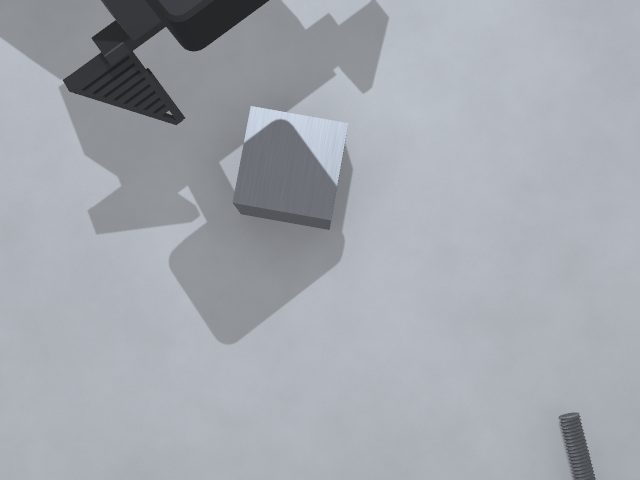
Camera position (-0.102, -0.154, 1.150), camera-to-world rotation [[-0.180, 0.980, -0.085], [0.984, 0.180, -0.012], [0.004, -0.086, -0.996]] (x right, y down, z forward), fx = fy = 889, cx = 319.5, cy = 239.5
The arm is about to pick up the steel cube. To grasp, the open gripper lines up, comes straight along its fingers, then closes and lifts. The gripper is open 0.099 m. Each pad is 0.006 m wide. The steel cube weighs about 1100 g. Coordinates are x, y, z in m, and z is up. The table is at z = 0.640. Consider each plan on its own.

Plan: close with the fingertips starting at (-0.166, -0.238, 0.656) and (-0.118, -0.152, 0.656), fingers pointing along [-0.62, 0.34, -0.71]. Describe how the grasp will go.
The fingers miss it, and close on air.

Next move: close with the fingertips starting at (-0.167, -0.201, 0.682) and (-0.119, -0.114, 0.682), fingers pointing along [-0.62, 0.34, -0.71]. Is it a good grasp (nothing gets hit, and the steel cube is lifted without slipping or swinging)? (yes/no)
no

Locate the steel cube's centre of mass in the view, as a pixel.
(292, 170)
